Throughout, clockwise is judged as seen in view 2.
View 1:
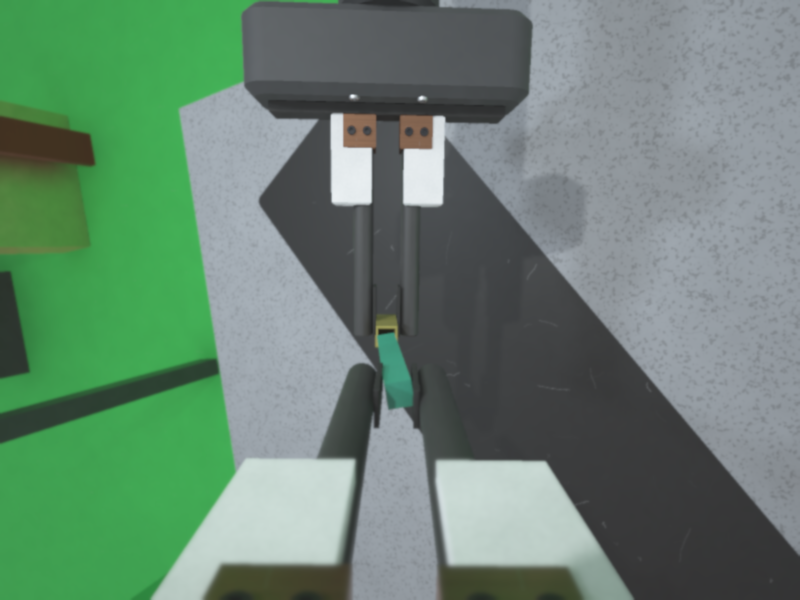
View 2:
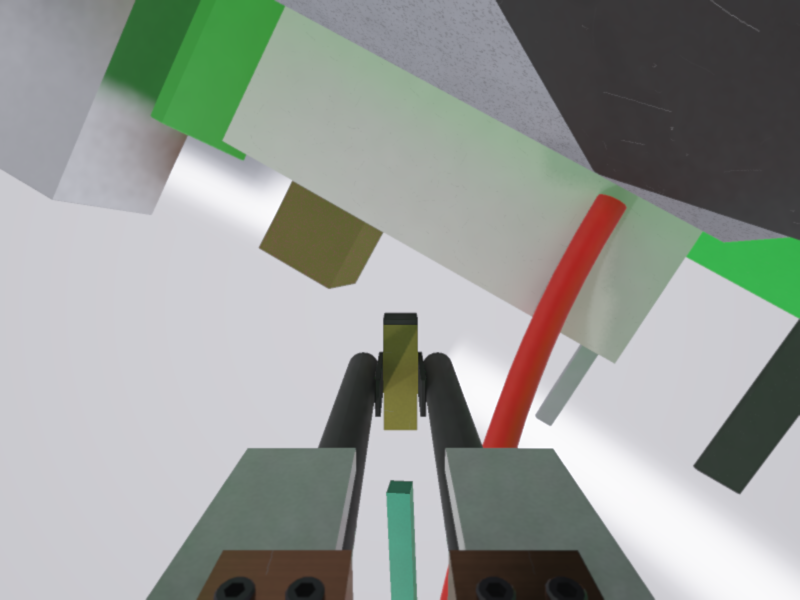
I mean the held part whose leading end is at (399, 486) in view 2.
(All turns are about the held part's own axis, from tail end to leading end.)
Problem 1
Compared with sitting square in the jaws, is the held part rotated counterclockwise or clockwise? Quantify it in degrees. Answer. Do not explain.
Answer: Clockwise, 9°
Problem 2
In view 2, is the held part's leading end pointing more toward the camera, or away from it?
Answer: Toward
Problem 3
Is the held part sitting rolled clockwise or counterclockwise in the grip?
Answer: Clockwise
